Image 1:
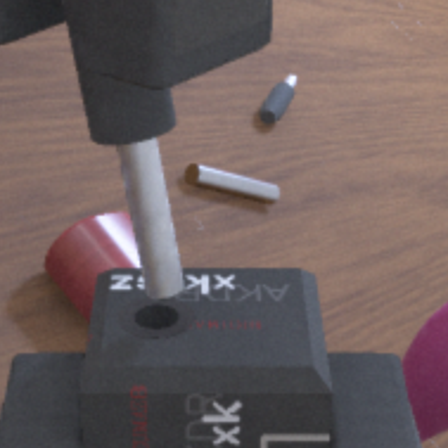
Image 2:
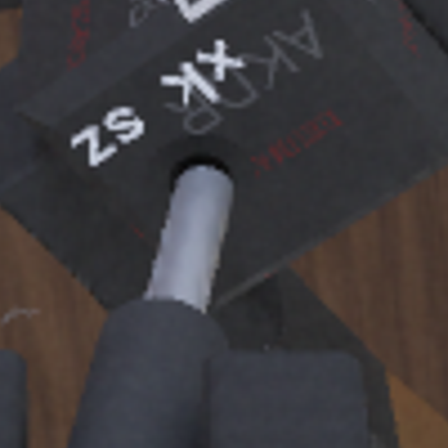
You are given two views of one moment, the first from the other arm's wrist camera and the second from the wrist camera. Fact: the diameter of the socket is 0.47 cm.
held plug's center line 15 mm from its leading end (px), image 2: (171, 319)

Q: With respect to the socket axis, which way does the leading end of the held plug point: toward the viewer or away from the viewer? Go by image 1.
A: toward

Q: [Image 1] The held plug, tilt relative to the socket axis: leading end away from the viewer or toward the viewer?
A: toward
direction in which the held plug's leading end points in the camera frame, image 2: [0.17, -0.69, 0.70]
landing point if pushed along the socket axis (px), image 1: (166, 313)

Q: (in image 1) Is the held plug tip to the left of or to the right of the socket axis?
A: right

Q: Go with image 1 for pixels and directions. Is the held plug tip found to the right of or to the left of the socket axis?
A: right
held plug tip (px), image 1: (166, 294)
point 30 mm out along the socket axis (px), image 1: (149, 39)
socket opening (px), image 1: (156, 317)
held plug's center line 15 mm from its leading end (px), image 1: (139, 158)
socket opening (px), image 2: (200, 181)
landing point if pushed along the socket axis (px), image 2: (205, 167)
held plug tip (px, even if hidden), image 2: (206, 185)
